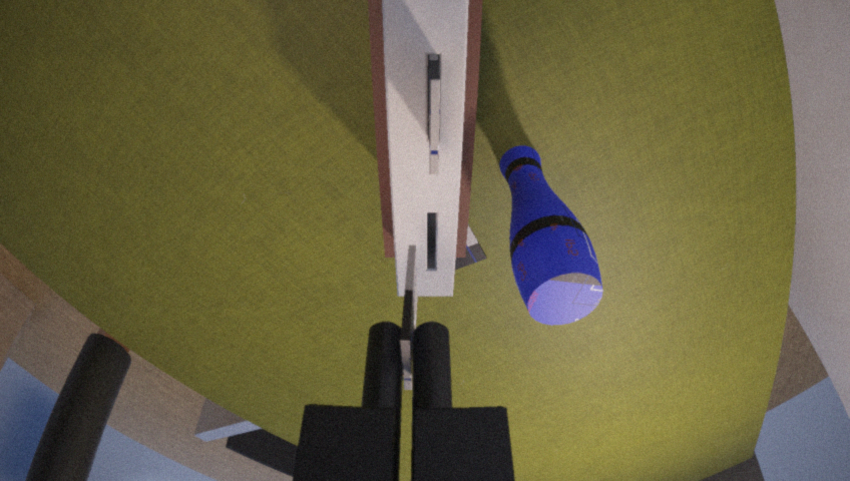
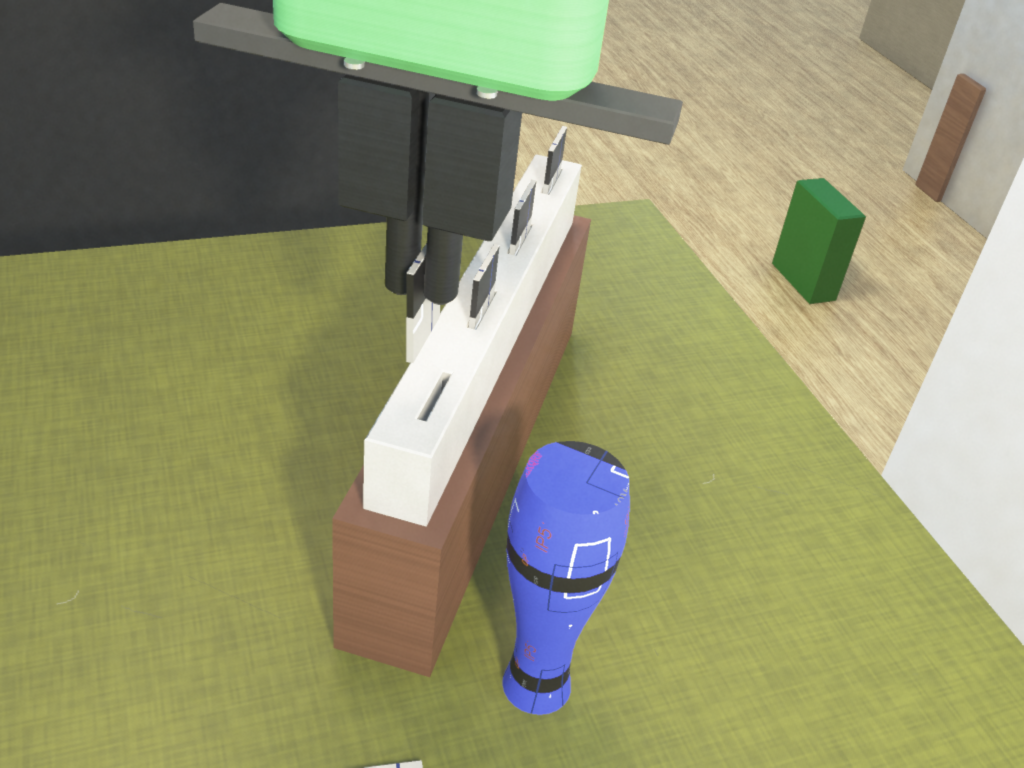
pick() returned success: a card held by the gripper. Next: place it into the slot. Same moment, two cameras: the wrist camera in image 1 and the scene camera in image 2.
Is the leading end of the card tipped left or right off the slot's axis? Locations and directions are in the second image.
right

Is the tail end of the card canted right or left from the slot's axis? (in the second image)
left

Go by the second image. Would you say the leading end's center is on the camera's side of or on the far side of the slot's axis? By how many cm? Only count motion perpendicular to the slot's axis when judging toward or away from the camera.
0.46 cm to the far side

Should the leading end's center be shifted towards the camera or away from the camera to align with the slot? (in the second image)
towards

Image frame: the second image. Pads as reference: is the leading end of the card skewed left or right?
right
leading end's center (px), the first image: [413, 274]
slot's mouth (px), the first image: [431, 243]
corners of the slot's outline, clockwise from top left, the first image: [427, 213], [436, 213], [435, 269], [427, 269]
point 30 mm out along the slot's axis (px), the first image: [432, 313]
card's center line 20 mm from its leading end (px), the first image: [409, 329]
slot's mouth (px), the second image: [434, 394]
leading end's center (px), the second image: [423, 339]
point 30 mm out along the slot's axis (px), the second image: [440, 316]
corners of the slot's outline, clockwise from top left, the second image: [443, 370], [451, 372], [425, 420], [416, 417]
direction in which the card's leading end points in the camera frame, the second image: [-0.06, 0.76, 0.65]
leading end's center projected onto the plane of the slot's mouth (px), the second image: [420, 384]
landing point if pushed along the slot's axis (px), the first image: [414, 236]
